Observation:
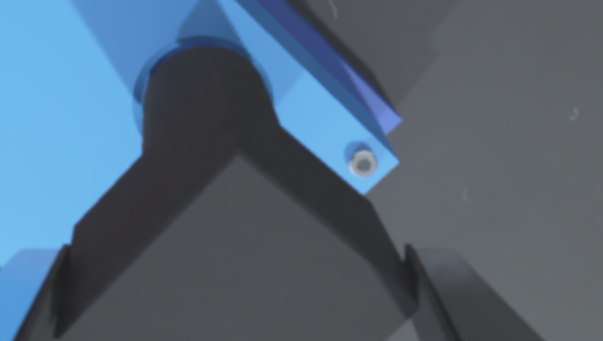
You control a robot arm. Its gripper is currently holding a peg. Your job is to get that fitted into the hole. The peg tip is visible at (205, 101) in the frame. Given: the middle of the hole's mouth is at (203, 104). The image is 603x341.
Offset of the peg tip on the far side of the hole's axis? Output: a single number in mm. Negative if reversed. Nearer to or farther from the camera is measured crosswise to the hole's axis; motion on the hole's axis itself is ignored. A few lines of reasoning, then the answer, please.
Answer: Tip at (205, 101), hole at (203, 104)
Gap along the axis ≈ 1.5 mm
Pushed straight in, it lands at (205, 99)
Its miss has a component of 5.9 px towards the camera
Scale that way ≈ 4.62 px/mm
Offset = 5.9 / 4.62 = 1.3 mm
So: -1.3
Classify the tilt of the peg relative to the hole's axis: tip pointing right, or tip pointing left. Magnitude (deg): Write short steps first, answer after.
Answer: Tip at (205, 101)
50 mm back along its center line: (227, 228)
If it were straight, that would be at (191, 207)
The difference has a component of 39.0 px right
At about 6.94 px/mm, that's 39.0 / 6.94 = 5.6 mm
Its tail end leans asin(5.6 / 50) = 6° that way, so its tip points left
So: Left, 6°
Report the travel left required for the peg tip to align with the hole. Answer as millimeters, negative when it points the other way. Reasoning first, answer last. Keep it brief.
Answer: Tip at (205, 101), hole at (203, 104)
Gap along the axis ≈ 1.5 mm
Pushed straight in, it lands at (205, 99)
Its miss has a component of 2.0 px right
Scale that way ≈ 4.82 px/mm
Offset = 2.0 / 4.82 = 0.4 mm
So: +0.4
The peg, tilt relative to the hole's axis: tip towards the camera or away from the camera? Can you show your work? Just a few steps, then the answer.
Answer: If it were straight, the peg would be seen about 18° from end-on
It's seen about 22° from end-on
Its tail end leans 22 - 18 = 4° away from the camera, so its tip points towards the camera
So: Towards
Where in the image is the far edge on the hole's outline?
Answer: (194, 163)
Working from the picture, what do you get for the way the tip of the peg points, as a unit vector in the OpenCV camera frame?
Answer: [-0.10, -0.26, 0.96]
